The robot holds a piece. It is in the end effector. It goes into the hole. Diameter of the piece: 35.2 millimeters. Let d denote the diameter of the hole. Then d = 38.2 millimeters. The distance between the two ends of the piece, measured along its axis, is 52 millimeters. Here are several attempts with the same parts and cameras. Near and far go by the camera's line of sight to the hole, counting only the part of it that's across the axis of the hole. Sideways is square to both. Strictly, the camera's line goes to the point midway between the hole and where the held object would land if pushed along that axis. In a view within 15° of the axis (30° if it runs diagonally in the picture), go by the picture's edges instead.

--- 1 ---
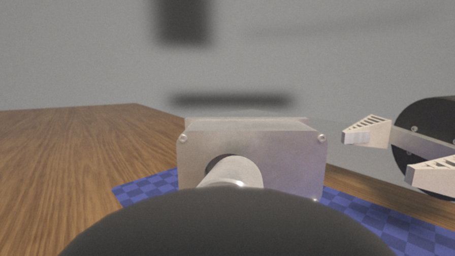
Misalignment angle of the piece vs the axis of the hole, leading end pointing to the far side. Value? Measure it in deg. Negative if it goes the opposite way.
11

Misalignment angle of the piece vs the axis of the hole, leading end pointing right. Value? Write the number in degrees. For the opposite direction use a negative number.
7

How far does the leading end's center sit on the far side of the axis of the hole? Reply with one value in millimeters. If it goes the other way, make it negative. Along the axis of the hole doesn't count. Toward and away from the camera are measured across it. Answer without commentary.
-5.7
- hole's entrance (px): [228, 177]
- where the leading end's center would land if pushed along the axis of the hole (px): [234, 170]
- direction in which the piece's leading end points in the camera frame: [0.13, -0.04, 0.99]
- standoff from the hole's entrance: 18.0 mm

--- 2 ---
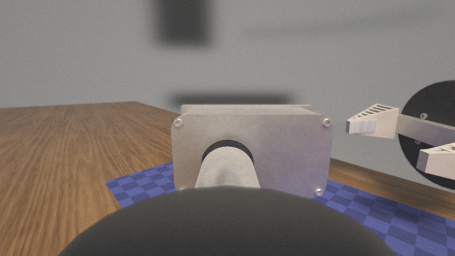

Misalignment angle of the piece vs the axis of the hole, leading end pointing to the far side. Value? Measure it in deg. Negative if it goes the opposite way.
0

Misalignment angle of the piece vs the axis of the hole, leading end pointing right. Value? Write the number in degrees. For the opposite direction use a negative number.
0

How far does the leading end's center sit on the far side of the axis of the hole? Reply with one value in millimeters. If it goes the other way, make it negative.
0.0
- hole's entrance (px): [227, 165]
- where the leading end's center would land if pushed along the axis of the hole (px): [227, 165]
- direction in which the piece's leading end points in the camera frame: [0.00, -0.22, 0.97]
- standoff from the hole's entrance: 10.6 mm

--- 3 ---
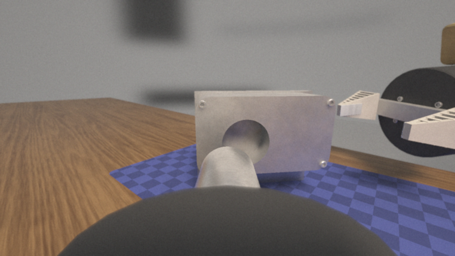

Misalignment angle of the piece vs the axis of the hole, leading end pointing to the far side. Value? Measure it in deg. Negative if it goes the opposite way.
4

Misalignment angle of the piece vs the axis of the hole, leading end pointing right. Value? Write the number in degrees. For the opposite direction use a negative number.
6

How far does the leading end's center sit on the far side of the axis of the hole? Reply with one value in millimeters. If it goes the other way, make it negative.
2.4
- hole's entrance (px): [246, 143]
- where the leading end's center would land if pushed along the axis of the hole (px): [223, 157]
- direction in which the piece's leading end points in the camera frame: [0.00, -0.22, 0.97]
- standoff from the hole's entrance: 25.8 mm

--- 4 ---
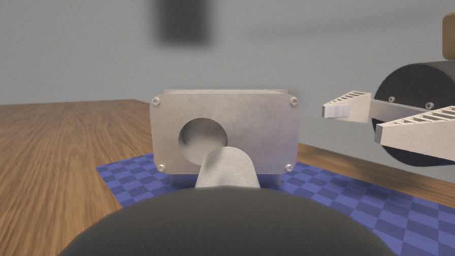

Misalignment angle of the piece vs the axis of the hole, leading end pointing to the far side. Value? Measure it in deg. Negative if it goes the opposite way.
0

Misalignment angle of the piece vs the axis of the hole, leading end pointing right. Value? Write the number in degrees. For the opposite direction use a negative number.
0

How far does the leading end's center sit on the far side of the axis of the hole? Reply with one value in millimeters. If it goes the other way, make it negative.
9.5
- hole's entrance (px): [203, 142]
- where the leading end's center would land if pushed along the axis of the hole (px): [227, 158]
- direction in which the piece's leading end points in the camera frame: [0.00, -0.22, 0.97]
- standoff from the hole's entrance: 24.0 mm

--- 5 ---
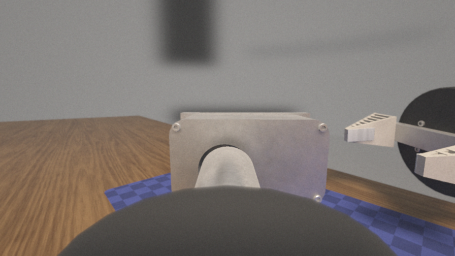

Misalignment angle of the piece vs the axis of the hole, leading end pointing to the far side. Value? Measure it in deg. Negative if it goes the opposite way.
-4

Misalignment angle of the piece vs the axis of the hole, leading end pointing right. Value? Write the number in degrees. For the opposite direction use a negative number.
-1

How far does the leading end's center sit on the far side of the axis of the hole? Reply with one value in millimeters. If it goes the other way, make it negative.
-2.9
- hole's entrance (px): [224, 170]
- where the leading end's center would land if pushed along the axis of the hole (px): [227, 166]
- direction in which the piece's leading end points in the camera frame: [0.00, -0.22, 0.97]
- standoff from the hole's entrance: 10.1 mm

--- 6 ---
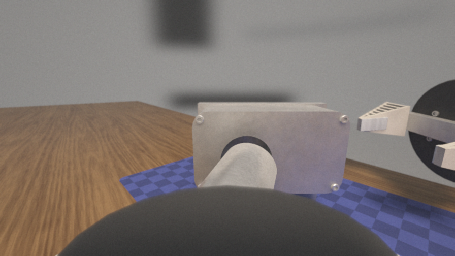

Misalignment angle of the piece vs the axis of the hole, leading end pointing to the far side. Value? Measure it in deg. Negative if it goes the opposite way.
-1

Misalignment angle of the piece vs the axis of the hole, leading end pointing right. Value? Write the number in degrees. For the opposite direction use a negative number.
21

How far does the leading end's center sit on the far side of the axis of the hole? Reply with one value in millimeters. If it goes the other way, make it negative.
-2.2
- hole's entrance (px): [246, 161]
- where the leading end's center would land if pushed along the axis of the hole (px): [246, 158]
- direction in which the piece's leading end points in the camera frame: [0.34, -0.31, 0.89]
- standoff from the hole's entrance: 17.3 mm

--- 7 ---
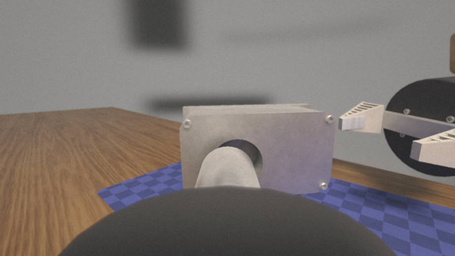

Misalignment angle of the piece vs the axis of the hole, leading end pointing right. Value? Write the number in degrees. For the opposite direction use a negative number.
6
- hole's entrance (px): [236, 165]
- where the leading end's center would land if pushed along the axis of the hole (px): [225, 165]
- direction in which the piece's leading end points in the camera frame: [0.00, -0.22, 0.97]
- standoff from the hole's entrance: 10.1 mm

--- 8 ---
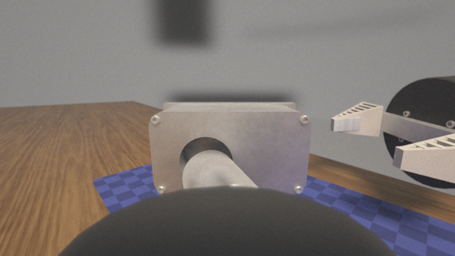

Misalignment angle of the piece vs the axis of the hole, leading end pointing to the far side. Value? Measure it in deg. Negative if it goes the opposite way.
7

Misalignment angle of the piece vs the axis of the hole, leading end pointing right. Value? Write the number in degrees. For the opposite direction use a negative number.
-15

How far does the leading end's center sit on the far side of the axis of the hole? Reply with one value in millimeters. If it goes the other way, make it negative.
3.3
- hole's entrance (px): [206, 162]
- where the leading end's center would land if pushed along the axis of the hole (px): [211, 168]
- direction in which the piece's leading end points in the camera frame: [-0.28, -0.15, 0.95]
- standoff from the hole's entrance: 12.0 mm
